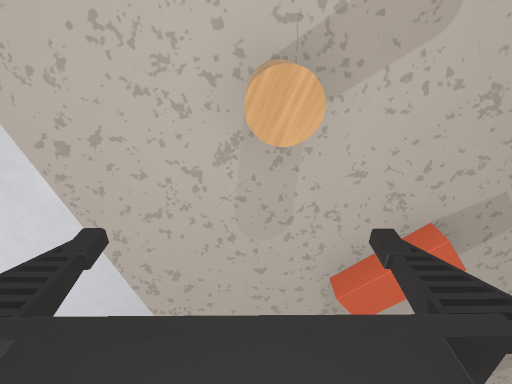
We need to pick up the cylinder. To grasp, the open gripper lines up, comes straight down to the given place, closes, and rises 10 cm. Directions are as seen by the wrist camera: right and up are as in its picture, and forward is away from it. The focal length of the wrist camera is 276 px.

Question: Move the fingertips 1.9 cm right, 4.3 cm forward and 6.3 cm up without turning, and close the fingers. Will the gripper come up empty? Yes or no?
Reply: No
